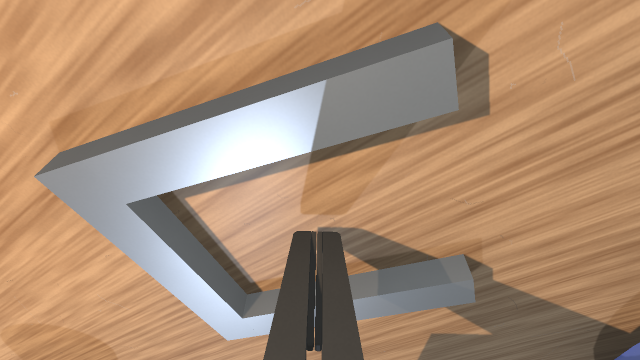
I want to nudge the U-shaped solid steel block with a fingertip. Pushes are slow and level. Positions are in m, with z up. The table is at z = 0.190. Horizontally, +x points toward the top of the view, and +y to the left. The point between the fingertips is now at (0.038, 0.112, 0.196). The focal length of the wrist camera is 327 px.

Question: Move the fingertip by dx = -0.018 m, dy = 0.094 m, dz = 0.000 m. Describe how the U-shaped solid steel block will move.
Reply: It slides along with almost no turn.
